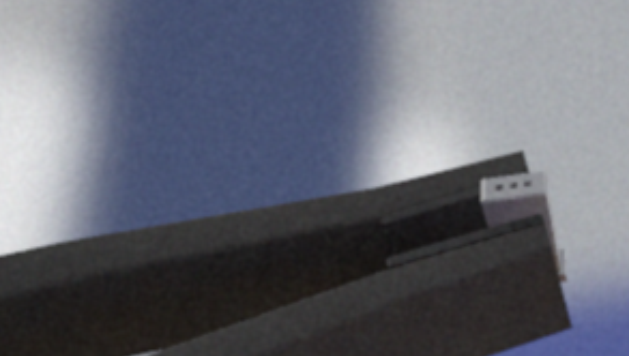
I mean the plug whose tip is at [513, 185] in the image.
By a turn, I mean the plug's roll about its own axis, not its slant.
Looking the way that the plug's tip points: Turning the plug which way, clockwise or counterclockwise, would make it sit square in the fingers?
Clockwise

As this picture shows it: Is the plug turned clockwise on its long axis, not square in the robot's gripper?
Yes
